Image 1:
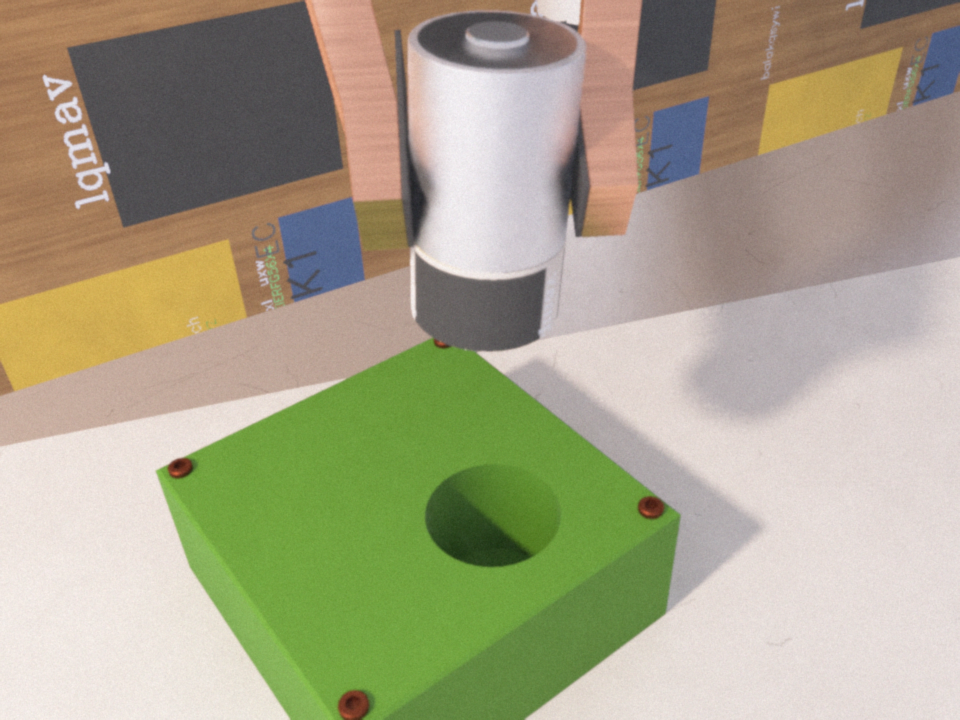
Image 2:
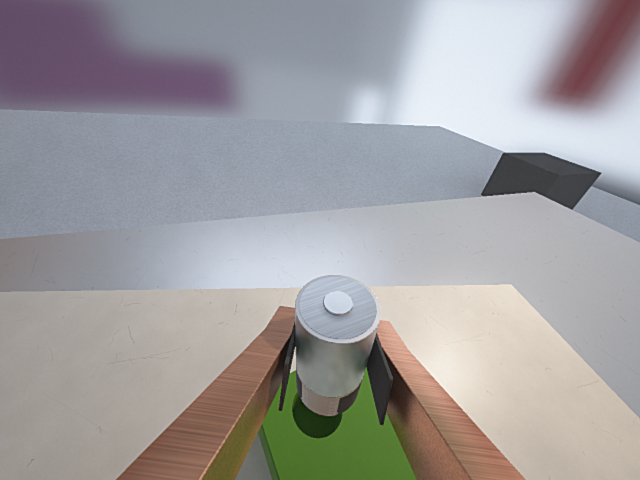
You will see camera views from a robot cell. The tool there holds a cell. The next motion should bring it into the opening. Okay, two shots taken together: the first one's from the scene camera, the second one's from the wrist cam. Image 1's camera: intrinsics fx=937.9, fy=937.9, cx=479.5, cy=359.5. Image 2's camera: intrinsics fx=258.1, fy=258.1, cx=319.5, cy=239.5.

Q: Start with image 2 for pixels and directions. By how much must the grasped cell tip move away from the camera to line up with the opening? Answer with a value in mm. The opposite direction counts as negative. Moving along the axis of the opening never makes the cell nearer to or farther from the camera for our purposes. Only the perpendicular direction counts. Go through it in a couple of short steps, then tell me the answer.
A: Image 2: tip at (327, 380), opening at (317, 407)
Image 1: tip at (484, 308), opening at (492, 512)
Let g be the gap along the axis, d the offset away from image 2's camera, and s the offset to the right in image 2
s ≈ 1.6 mm
In image 2 it looks 13.0 mm out along the axis: 0.36 g + 0.93 d - 0.01 s = 13.0
In image 1 it looks 45.6 mm out along the axis: 0.67 g - 0.74 d + 0.12 s = 45.6
Solving: g = 58.3 mm, d = -8.6 mm
Answer: 8.6
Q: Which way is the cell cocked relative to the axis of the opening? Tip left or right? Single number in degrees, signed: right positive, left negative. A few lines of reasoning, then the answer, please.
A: Tip at (327, 380)
50 mm back along its center line: (335, 321)
If it were straight, that would be at (343, 322)
The difference has a component of 8.1 px left
At about 2.47 px/mm, that's 8.1 / 2.47 = 3.3 mm
Its upper end leans asin(3.3 / 50) = 4° that way, so its tip points right
Answer: 4
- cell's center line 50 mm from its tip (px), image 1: (494, 95)
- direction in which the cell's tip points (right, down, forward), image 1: [-0.04, 0.78, 0.62]
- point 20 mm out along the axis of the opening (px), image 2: (321, 394)
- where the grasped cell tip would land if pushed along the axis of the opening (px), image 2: (316, 422)
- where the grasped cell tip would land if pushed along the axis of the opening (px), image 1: (491, 487)
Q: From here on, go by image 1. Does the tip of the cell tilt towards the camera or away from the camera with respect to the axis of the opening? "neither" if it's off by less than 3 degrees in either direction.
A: neither
